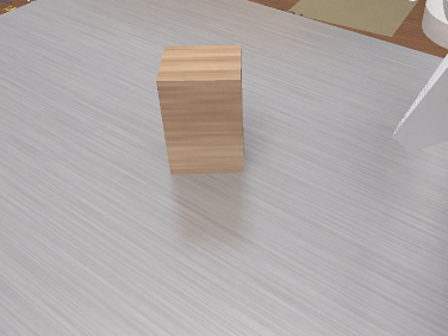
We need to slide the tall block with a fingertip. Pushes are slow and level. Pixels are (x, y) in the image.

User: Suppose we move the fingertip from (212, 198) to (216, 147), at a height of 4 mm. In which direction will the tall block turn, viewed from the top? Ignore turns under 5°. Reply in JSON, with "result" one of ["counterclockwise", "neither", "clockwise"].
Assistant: {"result": "counterclockwise"}
